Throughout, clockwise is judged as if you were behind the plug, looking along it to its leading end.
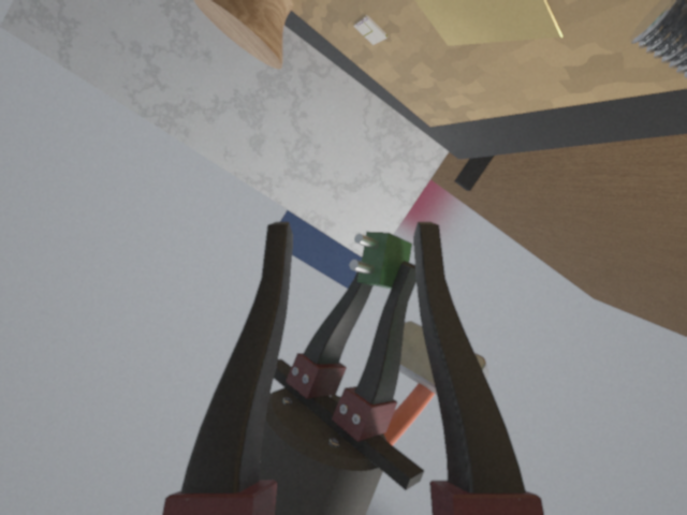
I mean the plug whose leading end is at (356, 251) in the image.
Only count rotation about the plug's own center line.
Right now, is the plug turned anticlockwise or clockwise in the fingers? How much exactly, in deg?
clockwise, 14°
